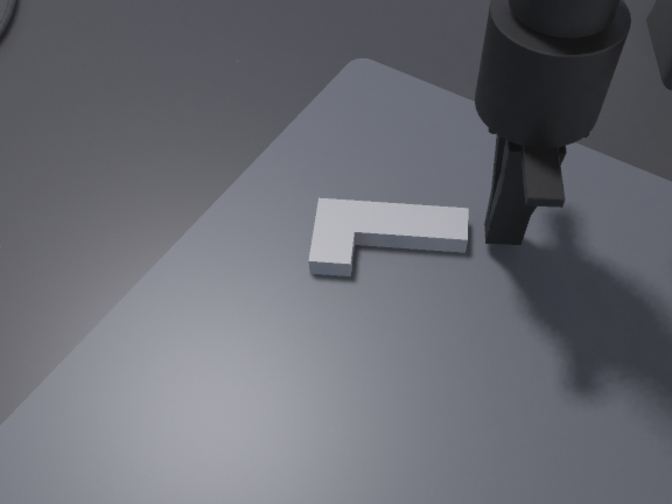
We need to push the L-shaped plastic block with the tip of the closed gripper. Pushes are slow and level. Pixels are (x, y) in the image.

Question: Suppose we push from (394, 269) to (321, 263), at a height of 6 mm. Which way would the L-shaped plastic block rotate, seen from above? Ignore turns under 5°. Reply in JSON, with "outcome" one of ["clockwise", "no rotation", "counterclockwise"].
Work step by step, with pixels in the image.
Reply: In the image, it goes mostly left.
The center of mass is at (379, 230).
The push's line passes below the center of mass.
Pushing left, below the center of mass, turns it clockwise.
Answer: {"outcome": "clockwise"}
